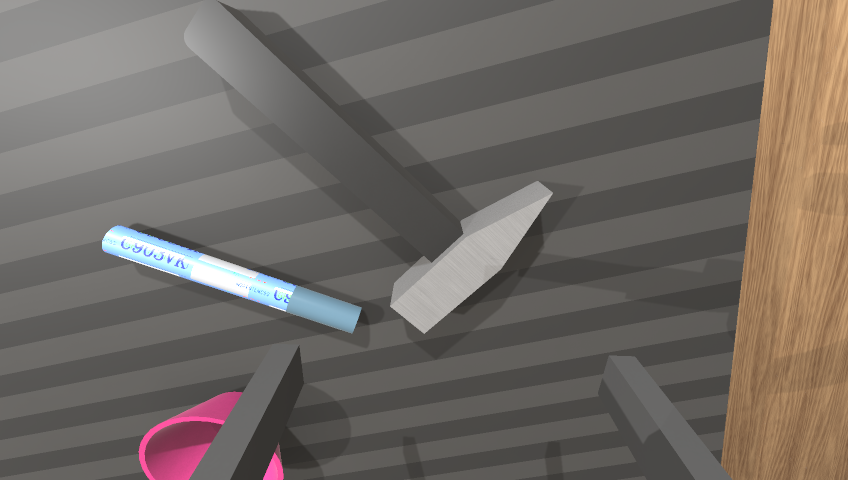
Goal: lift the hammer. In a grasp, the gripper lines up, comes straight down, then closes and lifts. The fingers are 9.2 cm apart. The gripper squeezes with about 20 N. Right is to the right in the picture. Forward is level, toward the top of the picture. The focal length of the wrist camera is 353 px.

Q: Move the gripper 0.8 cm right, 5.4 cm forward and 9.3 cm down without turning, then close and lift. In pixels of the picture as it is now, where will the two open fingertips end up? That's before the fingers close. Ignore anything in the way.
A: [366, 143] and [554, 150]

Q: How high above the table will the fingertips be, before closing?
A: 0.9 cm

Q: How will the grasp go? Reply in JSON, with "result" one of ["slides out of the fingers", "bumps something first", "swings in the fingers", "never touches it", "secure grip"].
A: {"result": "bumps something first"}

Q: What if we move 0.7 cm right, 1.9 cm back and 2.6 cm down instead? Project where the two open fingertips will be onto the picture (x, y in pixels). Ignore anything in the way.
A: [348, 356] and [581, 364]

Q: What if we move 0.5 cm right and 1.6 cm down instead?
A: [331, 331] and [596, 340]

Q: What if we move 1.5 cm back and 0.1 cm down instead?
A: [308, 400] and [593, 410]

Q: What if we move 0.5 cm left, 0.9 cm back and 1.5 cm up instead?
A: [272, 428] and [603, 439]
